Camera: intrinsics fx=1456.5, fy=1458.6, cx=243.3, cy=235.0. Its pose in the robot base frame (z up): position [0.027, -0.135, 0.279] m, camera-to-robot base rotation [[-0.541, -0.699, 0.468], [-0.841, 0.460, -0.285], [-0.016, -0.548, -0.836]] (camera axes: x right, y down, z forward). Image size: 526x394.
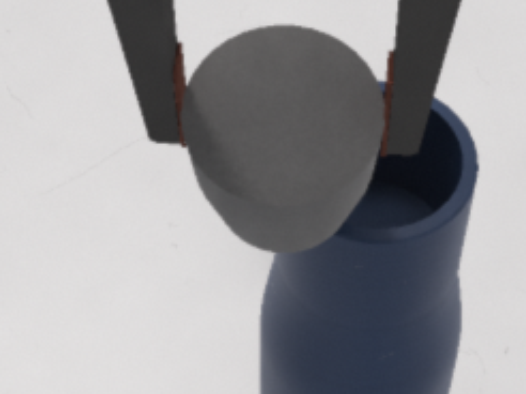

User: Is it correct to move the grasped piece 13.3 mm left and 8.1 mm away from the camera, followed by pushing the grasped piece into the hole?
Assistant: Not yet. That move goes the wrong way. Swing the grasped piece's top 10° away from the camera, pivoting on its leading end. Move the grasped piece 13.3 mm right and 8.1 mm away from the camera. Then slide it straight in.
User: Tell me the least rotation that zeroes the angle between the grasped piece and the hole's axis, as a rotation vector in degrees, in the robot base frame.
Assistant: [6, 8, 0]
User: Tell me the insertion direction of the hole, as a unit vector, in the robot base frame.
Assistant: [0.00, 0.00, -1.00]
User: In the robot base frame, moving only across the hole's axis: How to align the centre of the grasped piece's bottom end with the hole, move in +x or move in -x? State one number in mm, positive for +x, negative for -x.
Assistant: -1.7
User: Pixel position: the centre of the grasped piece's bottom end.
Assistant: (283, 189)
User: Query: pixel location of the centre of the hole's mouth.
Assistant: (377, 157)
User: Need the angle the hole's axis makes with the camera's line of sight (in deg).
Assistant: 36
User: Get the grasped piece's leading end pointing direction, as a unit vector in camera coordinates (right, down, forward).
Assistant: [0.03, 0.39, 0.92]
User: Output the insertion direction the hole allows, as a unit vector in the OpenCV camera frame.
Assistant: [0.02, 0.55, 0.84]
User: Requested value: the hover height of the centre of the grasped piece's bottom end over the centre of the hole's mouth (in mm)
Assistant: 1.9
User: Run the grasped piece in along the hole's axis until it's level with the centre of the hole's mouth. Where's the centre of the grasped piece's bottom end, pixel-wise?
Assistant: (283, 197)
